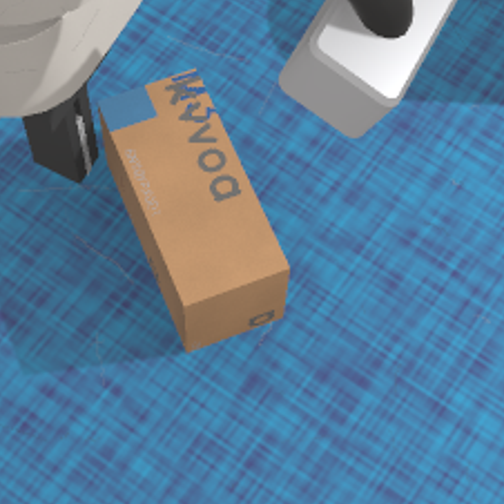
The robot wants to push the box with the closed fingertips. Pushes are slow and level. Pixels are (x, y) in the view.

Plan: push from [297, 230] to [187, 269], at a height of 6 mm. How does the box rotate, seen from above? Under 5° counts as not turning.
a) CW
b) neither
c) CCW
a
